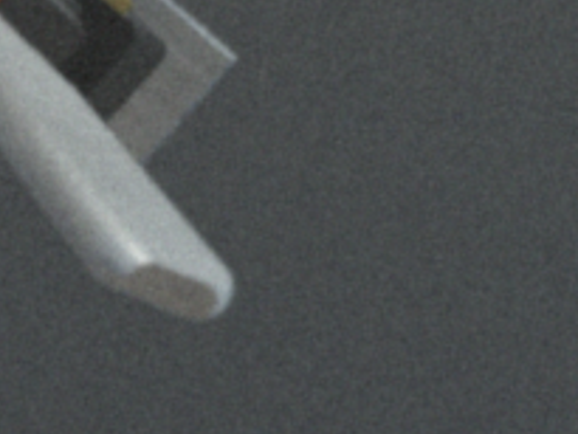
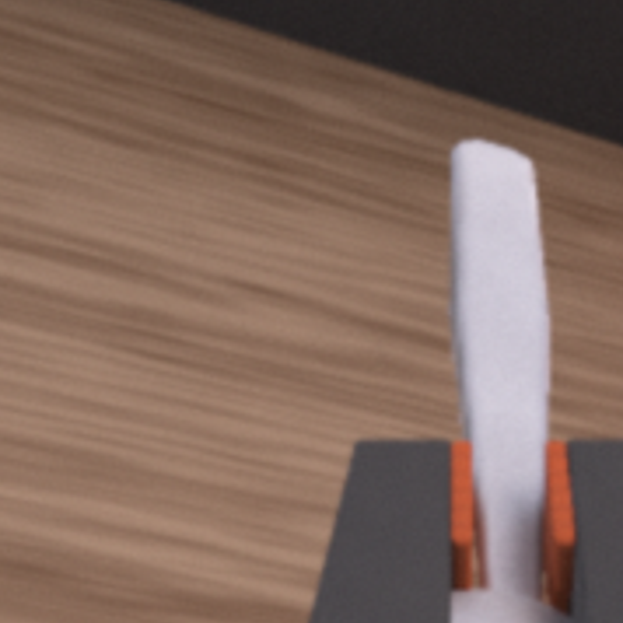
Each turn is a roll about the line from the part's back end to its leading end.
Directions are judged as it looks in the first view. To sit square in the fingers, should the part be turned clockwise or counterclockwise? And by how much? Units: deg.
Clockwise, 16 degrees
